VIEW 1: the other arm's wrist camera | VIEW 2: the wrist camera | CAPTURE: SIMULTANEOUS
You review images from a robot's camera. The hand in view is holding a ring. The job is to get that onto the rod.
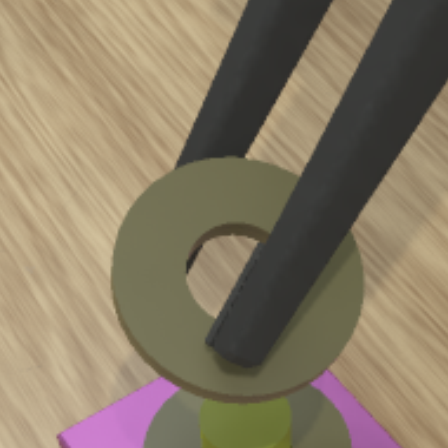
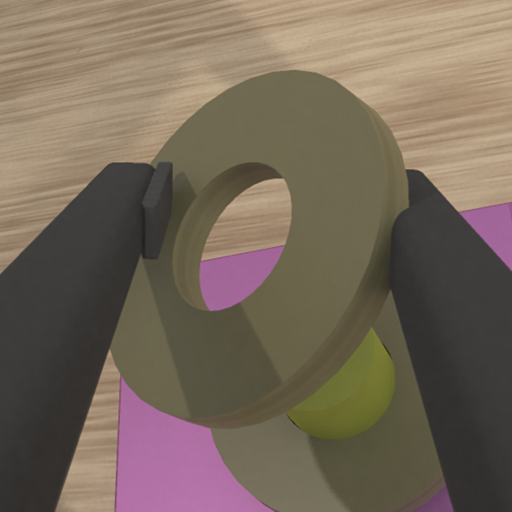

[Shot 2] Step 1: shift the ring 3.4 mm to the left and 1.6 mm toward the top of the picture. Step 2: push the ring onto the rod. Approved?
Not yet. Swing the ring's back end 22 deg to the right, pivoting on its bottom. Then make that move, and slide it straight on.
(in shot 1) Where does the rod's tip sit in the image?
(245, 416)
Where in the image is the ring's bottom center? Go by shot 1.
(235, 285)
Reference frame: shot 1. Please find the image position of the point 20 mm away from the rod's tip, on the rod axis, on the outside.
(242, 357)
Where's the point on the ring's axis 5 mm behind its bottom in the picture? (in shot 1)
(240, 274)
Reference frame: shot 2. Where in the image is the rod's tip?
(313, 350)
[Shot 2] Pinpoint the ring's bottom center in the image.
(256, 250)
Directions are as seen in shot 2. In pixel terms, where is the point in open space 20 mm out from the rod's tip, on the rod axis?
(272, 298)
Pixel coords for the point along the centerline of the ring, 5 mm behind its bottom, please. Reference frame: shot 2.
(230, 235)
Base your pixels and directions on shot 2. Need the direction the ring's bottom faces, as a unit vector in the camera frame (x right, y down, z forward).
[0.69, 0.41, 0.60]
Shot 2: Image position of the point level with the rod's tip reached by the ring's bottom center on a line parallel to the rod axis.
(334, 357)
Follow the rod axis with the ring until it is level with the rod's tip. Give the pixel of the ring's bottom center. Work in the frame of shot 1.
(242, 402)
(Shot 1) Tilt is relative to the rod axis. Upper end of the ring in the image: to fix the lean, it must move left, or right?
left
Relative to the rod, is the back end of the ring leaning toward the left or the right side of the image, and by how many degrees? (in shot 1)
Toward the right side, 11 degrees
